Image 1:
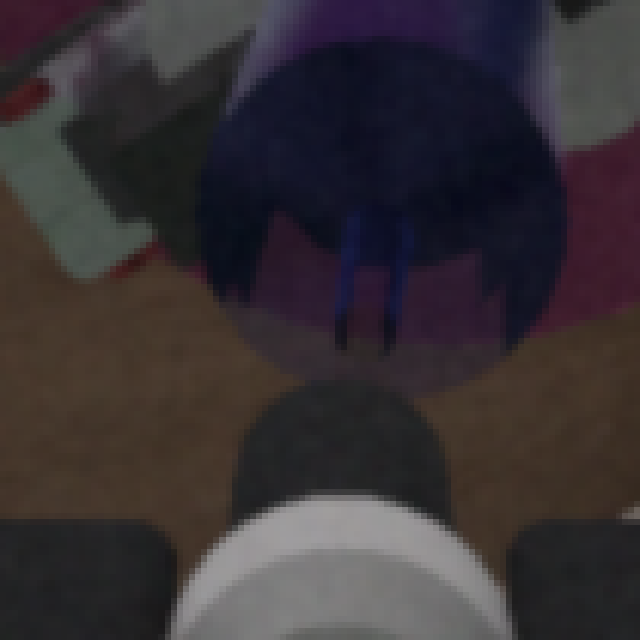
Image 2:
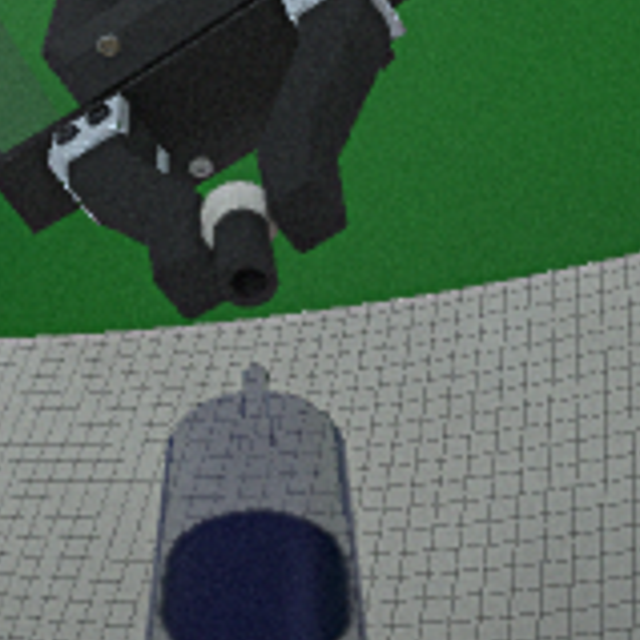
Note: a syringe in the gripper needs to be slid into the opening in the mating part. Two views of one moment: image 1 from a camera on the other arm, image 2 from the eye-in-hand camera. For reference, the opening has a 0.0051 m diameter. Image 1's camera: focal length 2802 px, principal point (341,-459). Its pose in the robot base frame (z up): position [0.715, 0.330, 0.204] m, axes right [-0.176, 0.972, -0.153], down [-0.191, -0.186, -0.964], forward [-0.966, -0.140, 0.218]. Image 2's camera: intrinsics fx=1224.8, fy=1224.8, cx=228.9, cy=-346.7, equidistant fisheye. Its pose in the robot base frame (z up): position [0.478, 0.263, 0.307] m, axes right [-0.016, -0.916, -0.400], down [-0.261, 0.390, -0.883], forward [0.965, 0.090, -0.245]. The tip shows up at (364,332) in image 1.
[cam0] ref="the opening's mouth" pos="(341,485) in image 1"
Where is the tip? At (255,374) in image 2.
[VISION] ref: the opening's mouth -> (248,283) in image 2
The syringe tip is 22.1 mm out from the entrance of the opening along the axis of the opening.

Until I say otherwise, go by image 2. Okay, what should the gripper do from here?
Tilt the syringe's tail end 4.2 deg right, pivoting on its tip. Move the syringe 0.8 mm right and 0.8 mm closer to the camera. Then slide it straight in.
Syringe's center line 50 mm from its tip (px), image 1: (403,76)
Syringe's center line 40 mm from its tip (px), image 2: (256,589)
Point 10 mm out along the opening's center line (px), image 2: (254,319)
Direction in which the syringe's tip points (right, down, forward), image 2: [0.02, 0.00, 1.00]
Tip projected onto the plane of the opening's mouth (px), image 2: (243,288)
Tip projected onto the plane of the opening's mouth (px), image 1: (369,494)
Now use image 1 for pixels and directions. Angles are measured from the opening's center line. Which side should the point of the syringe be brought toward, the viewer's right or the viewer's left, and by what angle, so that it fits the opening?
The viewer's right, 3.3°
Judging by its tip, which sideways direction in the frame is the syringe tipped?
Left
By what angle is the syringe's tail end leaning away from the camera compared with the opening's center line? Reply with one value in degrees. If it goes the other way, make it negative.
-2.7
